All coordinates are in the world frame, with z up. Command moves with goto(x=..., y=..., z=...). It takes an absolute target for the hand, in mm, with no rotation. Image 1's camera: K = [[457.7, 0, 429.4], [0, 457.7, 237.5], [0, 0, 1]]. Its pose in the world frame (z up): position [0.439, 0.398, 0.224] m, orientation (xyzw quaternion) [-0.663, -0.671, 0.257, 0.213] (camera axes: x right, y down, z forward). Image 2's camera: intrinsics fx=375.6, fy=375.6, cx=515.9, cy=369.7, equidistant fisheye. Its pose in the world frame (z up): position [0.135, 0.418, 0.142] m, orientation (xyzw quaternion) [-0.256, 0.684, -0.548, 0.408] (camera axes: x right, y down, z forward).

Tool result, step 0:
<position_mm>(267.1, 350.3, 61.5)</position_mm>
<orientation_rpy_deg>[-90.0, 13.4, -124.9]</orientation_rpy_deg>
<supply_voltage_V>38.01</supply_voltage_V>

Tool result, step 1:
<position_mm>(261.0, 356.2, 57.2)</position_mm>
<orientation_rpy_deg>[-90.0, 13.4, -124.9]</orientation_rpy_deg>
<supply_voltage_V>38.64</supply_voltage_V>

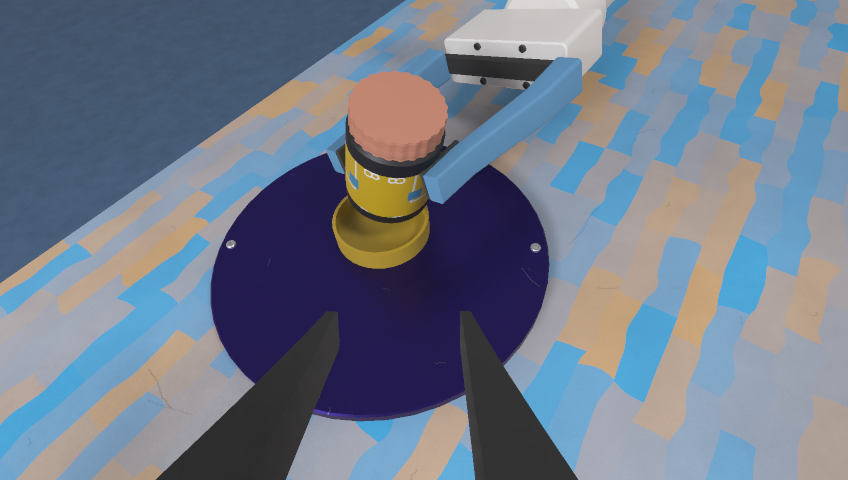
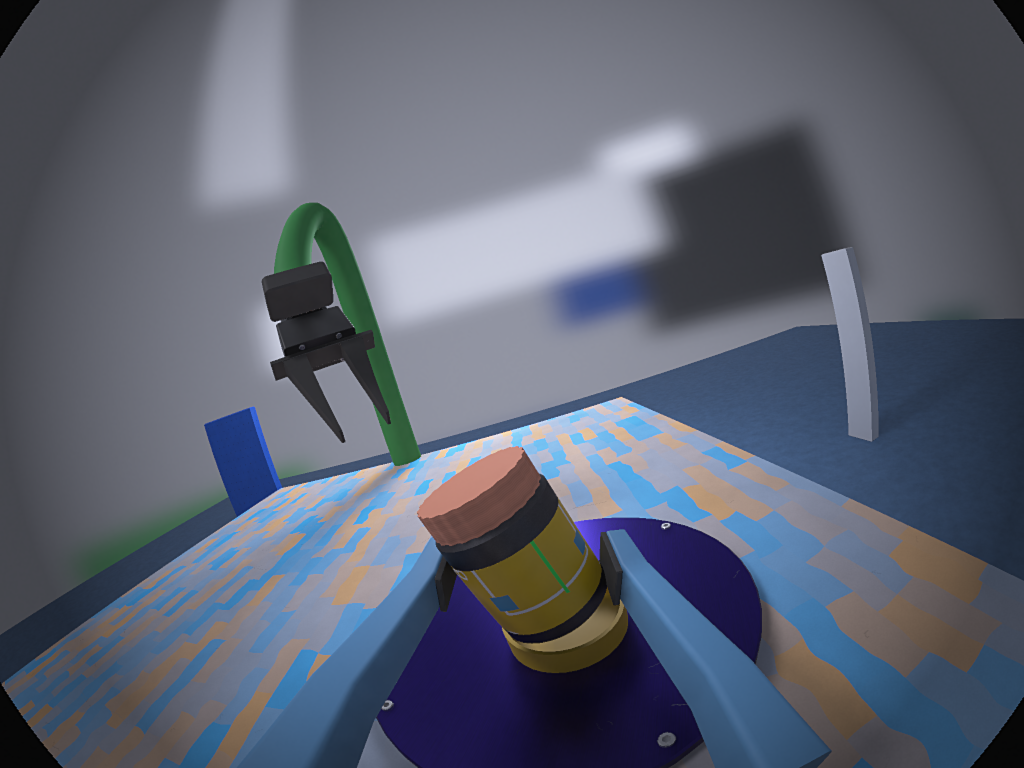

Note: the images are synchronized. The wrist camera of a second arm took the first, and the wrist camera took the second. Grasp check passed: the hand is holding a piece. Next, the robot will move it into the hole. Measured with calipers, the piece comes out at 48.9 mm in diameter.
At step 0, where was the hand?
(267.1, 350.3, 61.5)

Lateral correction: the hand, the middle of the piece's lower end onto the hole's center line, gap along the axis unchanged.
goto(x=269.5, y=350.4, z=57.2)
